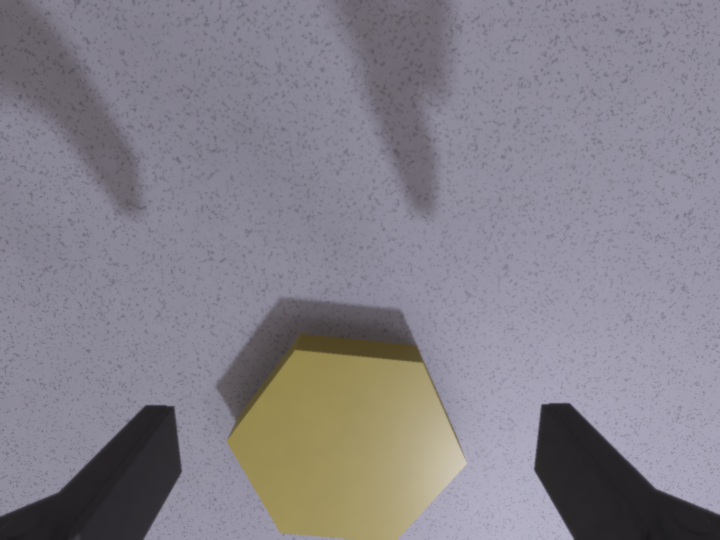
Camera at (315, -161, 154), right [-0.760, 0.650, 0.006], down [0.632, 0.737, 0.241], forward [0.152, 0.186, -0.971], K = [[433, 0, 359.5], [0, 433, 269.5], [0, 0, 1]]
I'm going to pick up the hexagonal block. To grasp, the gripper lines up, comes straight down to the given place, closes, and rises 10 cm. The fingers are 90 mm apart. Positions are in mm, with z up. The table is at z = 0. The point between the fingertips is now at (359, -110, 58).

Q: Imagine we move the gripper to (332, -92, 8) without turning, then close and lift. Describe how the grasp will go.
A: A finger hits the hexagonal block on the way in.

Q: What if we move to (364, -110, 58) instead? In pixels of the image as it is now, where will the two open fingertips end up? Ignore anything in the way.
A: (165, 449) and (520, 448)

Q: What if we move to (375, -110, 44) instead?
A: (158, 442) and (471, 440)

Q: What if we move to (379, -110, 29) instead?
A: (171, 418) and (449, 417)
